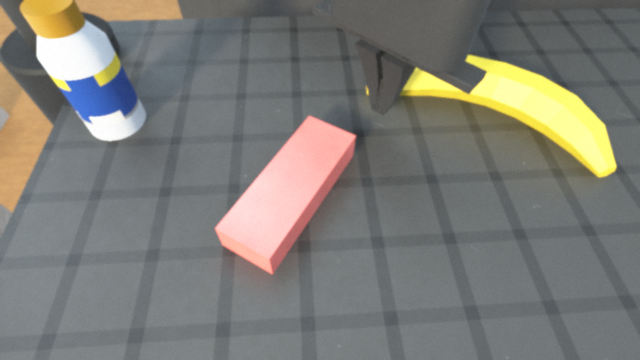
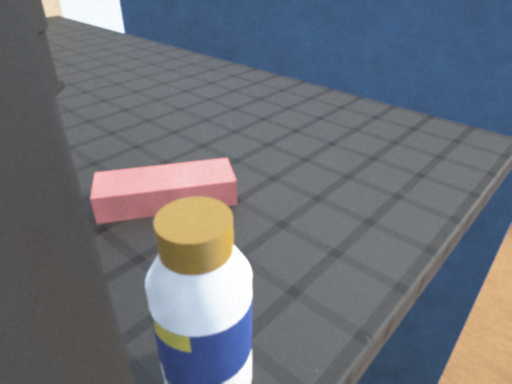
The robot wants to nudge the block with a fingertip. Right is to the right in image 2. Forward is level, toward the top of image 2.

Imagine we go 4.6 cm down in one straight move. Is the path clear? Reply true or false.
false
